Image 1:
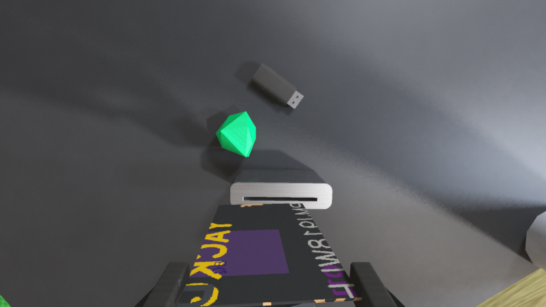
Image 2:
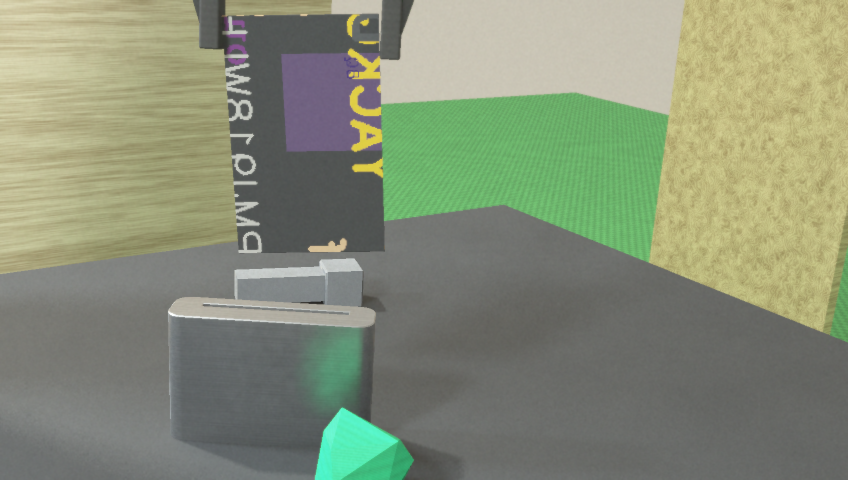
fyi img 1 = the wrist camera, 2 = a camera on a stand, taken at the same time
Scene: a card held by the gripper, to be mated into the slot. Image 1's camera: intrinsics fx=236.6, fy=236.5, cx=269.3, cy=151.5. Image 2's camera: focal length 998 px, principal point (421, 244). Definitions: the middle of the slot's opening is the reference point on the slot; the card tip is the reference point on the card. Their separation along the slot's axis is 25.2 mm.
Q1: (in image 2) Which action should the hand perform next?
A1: Tilt the card's rear end 4° to the right, pivoting on its tip. Shift the card 13 mm to the left and 6 mm further from the camera. Then push it straight in.
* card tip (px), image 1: (261, 204)
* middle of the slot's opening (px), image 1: (280, 199)
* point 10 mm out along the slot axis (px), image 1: (280, 203)
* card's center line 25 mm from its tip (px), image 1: (262, 219)
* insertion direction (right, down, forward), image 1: [0.00, -0.12, 0.99]
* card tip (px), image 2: (311, 252)
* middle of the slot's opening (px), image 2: (276, 308)
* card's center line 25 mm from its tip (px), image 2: (308, 186)
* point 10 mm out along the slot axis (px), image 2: (276, 284)
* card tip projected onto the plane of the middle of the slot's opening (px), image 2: (310, 315)
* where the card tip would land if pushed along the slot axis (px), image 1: (262, 193)
